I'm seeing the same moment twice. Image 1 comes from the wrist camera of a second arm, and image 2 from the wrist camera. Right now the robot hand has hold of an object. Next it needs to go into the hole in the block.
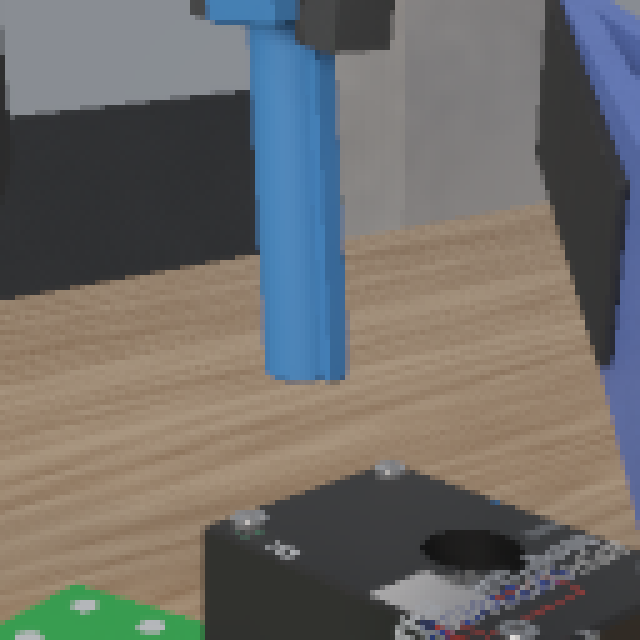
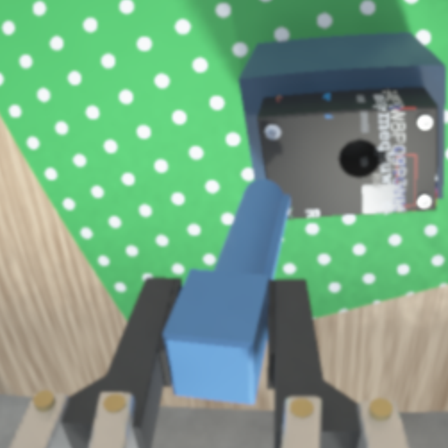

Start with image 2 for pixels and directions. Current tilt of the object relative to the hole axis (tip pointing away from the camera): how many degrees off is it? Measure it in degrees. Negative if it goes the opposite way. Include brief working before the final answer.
If it were straight, the object would be seen about 27° from end-on
It's seen about 28° from end-on
Its rear end leans 28 - 27 = 1° further from the camera, so its tip points nearer to the camera
Answer: -1
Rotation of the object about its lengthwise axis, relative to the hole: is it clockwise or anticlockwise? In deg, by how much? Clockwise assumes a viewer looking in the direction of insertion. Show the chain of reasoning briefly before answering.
Across its tip, its midline runs from (242, 195) to (285, 198)
Matched to the hole, that would run from (242, 197) to (285, 195)
So it's rolled about 8° clockwise
Answer: Clockwise, 8°
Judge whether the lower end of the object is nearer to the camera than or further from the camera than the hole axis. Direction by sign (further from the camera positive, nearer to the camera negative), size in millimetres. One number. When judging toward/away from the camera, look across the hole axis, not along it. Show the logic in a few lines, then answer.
Image 2: tip at (263, 196), hole at (359, 158)
Image 1: tip at (306, 372), hole at (472, 549)
Let g be the gap along the axis, d the offset away from image 2's camera, and s the offset to the right in image 2
s ≈ -34.9 mm
In image 2 it looks 6.3 mm out along the axis: 0.39 g + 0.9 d + 0.2 s = 6.3
In image 1 it looks 27.9 mm out along the axis: 0.92 g - 0.27 d - 0.28 s = 27.9
Solving: g = 21.3 mm, d = 5.5 mm
Answer: +5.5
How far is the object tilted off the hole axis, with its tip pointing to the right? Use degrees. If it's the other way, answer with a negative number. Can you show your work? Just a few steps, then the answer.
Tip at (263, 196)
50 mm back along its center line: (237, 280)
If it were straight, that would be at (249, 279)
The difference has a component of 11.8 px to the left
At about 3.63 px/mm, that's 11.8 / 3.63 = 3.3 mm
Its rear end leans asin(3.3 / 50) = 4° that way, so its tip points to the right
Answer: +4
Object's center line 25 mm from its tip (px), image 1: (300, 226)
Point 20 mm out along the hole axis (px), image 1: (474, 427)
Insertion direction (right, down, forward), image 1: [0.00, 0.98, 0.18]
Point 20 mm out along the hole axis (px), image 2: (364, 181)
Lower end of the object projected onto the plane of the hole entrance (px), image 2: (268, 171)
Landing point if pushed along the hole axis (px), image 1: (306, 492)
